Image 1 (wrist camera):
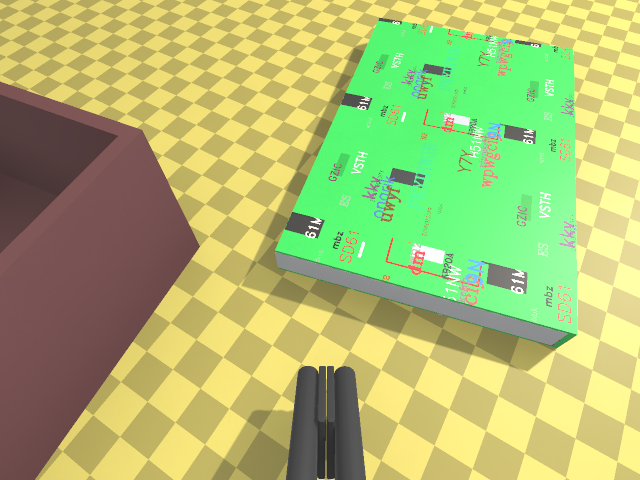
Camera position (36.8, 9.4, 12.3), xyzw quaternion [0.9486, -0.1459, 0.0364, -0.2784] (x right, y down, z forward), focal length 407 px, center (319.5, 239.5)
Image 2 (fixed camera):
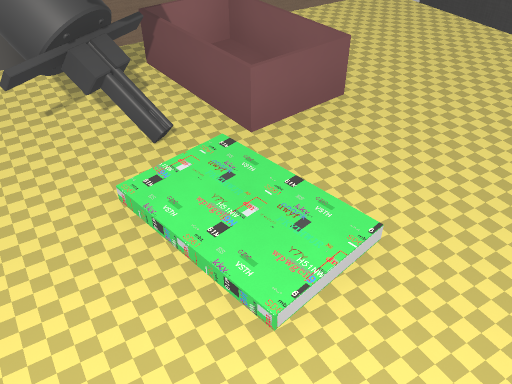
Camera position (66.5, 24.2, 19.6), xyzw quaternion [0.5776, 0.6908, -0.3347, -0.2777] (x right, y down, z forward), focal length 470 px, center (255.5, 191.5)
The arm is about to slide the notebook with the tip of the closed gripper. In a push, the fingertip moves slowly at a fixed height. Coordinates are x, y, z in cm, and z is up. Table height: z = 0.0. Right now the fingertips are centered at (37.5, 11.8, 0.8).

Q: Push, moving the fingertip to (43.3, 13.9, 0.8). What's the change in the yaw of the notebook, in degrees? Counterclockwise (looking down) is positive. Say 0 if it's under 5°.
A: 11

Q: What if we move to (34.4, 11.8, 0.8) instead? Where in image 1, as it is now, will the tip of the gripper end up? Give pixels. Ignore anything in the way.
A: (210, 430)
